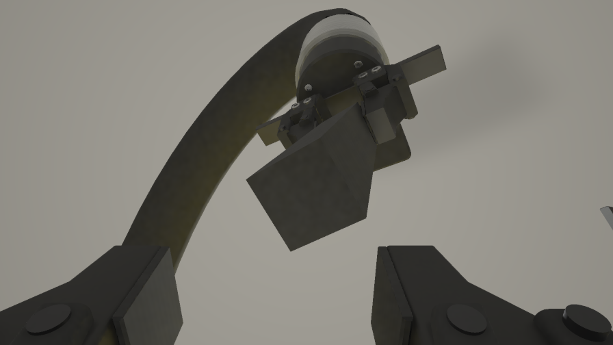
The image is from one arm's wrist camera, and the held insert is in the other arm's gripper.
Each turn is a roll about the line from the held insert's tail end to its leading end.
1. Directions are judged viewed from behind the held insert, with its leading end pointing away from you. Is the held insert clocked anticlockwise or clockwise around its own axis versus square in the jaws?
clockwise

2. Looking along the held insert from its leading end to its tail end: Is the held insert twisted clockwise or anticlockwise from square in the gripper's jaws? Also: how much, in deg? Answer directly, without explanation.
anticlockwise, 7°
